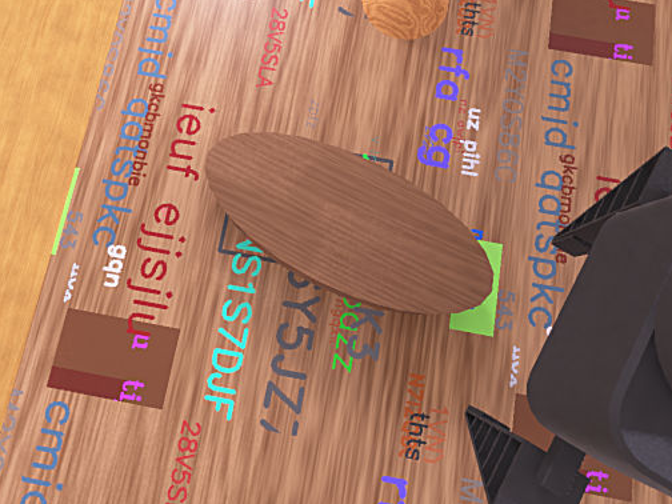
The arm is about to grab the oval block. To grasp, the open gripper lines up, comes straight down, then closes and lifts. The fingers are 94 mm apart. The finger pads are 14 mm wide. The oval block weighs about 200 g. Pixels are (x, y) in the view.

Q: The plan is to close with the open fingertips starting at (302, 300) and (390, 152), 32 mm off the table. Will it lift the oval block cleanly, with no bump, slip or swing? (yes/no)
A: yes
